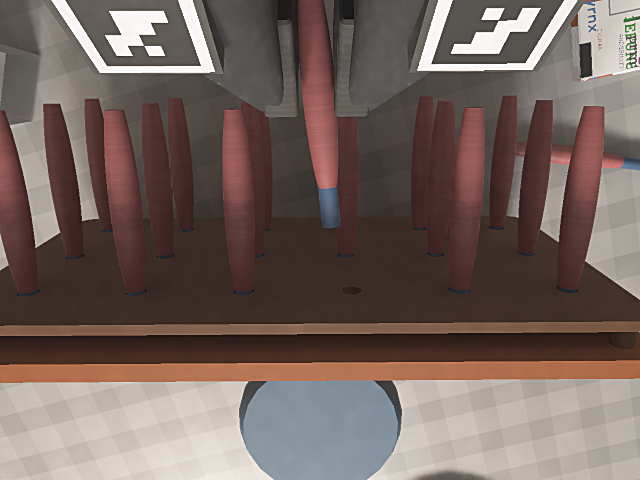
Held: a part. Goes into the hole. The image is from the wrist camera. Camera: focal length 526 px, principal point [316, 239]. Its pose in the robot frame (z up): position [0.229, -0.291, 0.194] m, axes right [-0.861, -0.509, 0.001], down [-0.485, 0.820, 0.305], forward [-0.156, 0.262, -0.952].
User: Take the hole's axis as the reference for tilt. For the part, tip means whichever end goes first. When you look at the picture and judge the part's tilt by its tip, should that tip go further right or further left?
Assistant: The tip should go further left.
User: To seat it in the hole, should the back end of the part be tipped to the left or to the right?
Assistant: right
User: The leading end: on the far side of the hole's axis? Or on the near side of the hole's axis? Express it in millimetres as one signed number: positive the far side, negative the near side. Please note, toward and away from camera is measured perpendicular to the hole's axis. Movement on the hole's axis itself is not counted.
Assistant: -3.4
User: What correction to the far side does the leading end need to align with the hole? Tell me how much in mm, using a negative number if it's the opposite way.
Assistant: 3.4
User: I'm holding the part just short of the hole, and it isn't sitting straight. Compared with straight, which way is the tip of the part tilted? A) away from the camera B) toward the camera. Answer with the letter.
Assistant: A
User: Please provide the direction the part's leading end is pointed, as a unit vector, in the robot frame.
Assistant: [-0.59, 0.81, -0.02]
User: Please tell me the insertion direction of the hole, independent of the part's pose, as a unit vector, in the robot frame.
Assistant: [-0.52, 0.86, 0.00]
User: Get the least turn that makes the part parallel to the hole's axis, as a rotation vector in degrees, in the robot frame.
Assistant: [1, 1, -5]
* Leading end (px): [331, 225]
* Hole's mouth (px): [351, 290]
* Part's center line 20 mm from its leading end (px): [322, 132]
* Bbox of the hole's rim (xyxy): [341, 286, 361, 294]
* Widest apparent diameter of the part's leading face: 19 px
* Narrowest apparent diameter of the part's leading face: 6 px
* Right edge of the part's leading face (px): [340, 224]
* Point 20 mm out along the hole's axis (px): [352, 207]
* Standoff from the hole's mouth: 16.8 mm
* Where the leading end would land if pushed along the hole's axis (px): [331, 296]
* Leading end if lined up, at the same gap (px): [352, 221]
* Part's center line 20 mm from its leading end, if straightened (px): [331, 132]
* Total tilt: 5 deg
